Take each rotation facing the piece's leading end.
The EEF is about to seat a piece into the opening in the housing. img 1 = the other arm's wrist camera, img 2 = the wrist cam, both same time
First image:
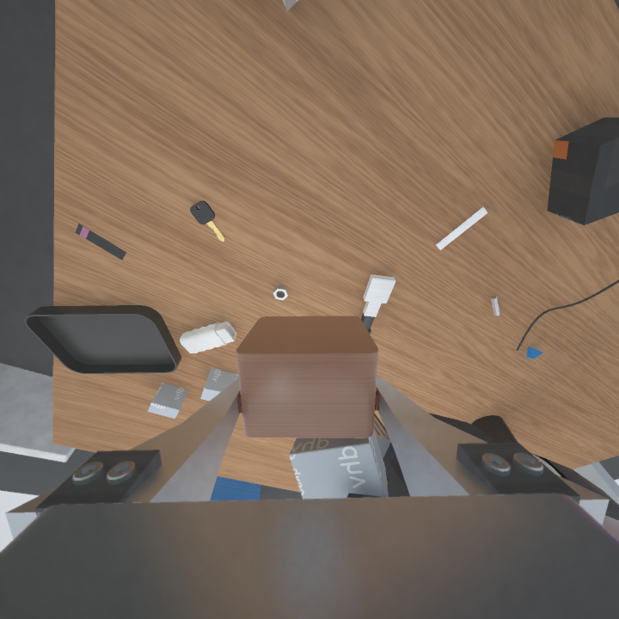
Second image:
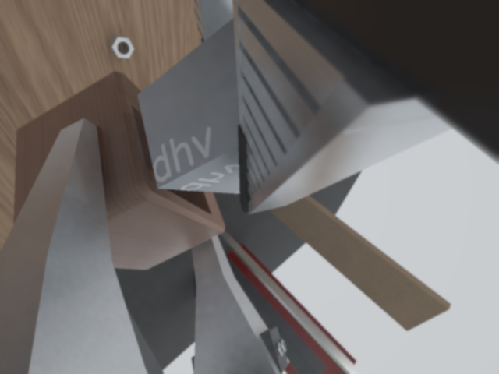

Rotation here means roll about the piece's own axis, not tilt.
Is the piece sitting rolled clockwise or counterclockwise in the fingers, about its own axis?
clockwise
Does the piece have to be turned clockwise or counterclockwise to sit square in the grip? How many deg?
counterclockwise, 22°
